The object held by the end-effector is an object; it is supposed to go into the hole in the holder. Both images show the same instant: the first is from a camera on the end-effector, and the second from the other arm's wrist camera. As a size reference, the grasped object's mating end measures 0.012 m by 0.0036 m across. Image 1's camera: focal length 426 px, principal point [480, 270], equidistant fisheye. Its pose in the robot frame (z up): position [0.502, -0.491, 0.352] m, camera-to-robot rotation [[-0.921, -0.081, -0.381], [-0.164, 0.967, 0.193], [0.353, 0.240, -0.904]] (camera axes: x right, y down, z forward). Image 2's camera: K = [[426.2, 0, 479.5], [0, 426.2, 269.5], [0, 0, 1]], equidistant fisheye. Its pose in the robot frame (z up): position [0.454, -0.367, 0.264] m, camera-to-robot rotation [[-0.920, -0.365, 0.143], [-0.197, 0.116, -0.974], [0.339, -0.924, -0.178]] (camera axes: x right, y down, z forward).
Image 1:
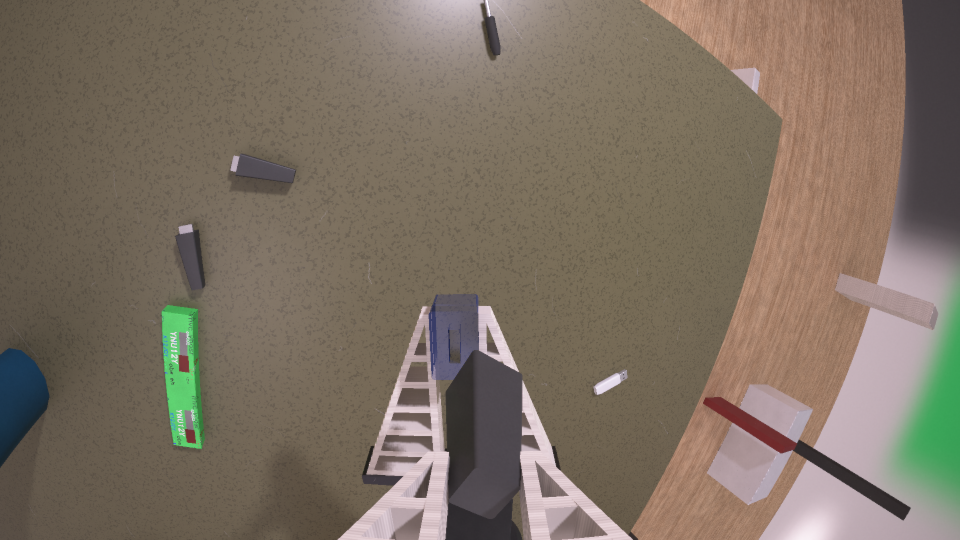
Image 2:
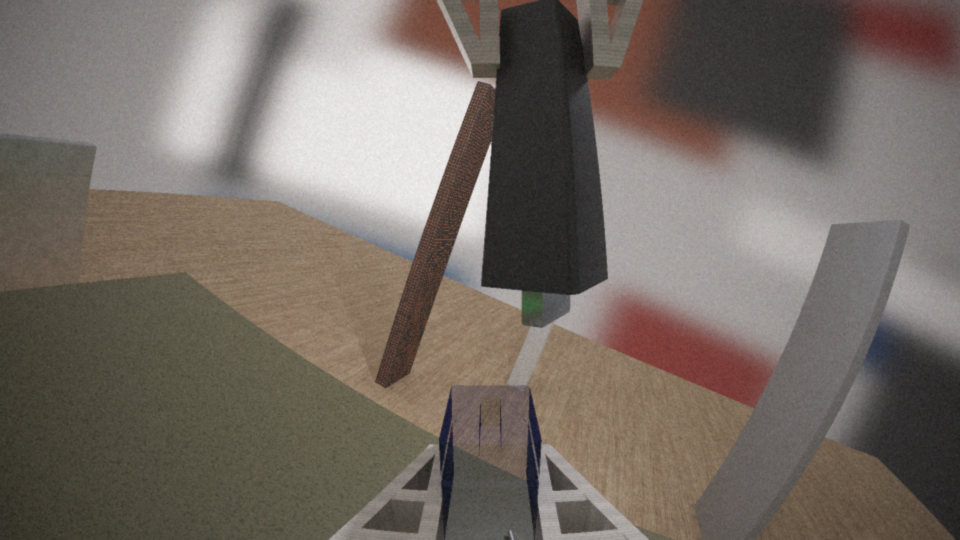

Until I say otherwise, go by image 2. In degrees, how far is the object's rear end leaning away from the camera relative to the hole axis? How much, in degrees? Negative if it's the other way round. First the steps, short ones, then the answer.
Tip at [547, 318]
50 mm back along its center line: [541, 25]
If it were straight, that would be at [544, 28]
The difference has a component of 2.7 px towards the camera
At about 2.43 px/mm, that's 2.7 / 2.43 = 1.1 mm
Its rear end leans asin(1.1 / 50) = 1° that way, so its tip points away from the camera
=> -1
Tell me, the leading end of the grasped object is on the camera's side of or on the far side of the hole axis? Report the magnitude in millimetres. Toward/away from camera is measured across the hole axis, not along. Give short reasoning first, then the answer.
Image 2: tip at [547, 318], hole at [490, 410]
Image 1: tip at [483, 375], hole at [454, 346]
Let g be the gap along the axis, d the offset away from image 2's camera, and s the offset to the right in image 2
s ≈ 9.7 mm
In image 2 it looks 15.2 mm out along the axis: 0.9 g + 0.43 d - 0.03 s = 15.2
In image 1 it looks 7.4 mm out along the axis: 0.37 g - 0.92 d - 0.08 s = 7.4
Solving: g = 18.0 mm, d = -1.6 mm
=> 1.6 mm to the camera's side
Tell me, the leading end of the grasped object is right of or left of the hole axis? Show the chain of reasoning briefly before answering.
Tip at [547, 318], hole at [490, 410]
Gap along the axis ≈ 18.0 mm
Pushed straight in, it lands at [543, 415]
Its miss has a component of 53.4 px right
Scale that way ≈ 5.53 px/mm
Offset = 53.4 / 5.53 = 9.7 mm
=> Right
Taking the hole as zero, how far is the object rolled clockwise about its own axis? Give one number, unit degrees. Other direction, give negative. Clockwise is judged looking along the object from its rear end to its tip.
+32
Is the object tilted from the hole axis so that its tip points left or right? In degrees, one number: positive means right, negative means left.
+1
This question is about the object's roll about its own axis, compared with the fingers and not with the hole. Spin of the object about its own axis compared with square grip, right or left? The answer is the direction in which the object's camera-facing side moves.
Left
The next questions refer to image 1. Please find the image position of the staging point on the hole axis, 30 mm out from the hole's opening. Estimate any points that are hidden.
[449, 387]
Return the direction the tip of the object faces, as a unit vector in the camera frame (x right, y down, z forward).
[0.01, -0.22, 0.98]
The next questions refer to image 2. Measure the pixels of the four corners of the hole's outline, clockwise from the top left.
[480, 397], [500, 397], [501, 426], [479, 425]
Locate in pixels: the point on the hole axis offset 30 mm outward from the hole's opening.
[490, 245]
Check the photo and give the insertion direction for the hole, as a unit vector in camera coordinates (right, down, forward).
[0.00, 0.99, 0.12]
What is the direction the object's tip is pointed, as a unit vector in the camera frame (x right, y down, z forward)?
[0.02, 0.99, 0.14]
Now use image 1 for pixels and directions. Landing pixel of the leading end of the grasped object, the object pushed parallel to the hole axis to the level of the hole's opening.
[482, 352]
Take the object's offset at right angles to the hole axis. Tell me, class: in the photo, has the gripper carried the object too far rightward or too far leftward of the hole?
It has carried it too far rightward.
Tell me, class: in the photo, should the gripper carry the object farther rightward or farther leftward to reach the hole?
It should carry it farther leftward.
